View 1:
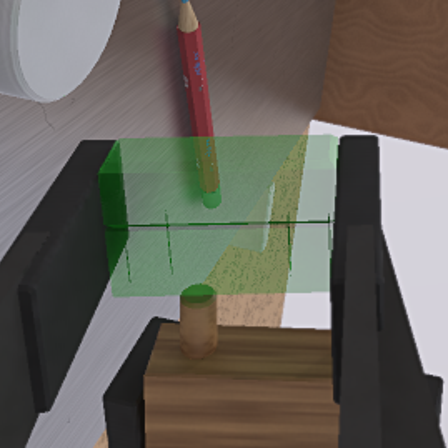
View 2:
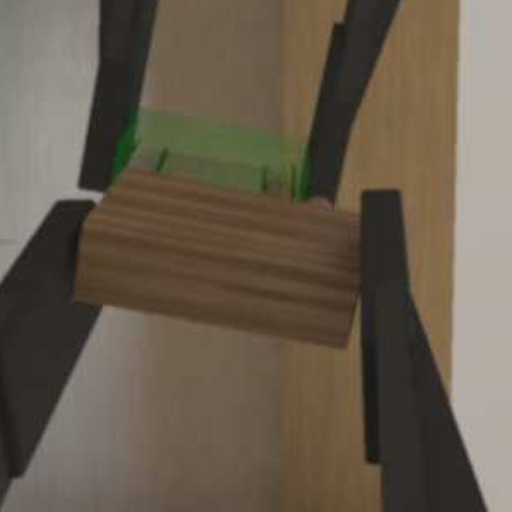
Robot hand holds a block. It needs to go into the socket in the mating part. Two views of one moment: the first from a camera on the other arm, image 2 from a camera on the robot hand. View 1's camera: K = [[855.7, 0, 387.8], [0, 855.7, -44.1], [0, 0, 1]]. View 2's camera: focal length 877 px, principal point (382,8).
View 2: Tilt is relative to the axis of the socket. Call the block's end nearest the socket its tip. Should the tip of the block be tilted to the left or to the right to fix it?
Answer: The tip should be tilted to the left.
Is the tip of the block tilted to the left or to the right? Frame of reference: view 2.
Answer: The tip is tilted to the right.
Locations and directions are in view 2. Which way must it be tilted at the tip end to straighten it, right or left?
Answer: left
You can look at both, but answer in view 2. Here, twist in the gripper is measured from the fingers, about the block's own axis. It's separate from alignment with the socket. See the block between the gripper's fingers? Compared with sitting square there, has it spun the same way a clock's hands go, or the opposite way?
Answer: It has spun the same way as a clock's hands, by 14°.
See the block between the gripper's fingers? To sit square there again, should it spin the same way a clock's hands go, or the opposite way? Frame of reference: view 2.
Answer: It should spin the opposite way to a clock's hands, by 14°.
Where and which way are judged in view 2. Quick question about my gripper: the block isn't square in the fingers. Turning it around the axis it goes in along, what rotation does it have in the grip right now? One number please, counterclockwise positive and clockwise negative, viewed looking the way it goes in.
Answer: -14°
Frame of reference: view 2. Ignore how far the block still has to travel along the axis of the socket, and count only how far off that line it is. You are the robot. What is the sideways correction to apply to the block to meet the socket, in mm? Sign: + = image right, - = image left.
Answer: -7.8 mm
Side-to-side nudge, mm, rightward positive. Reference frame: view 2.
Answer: -7.8 mm
